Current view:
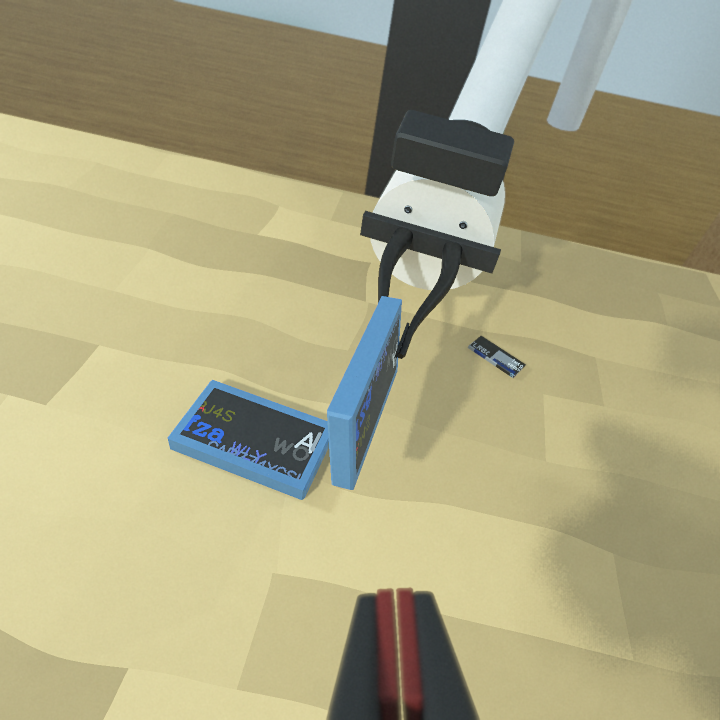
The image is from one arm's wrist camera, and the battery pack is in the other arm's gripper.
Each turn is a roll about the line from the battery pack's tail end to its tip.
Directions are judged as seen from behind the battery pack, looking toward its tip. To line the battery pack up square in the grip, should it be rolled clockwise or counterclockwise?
Counterclockwise
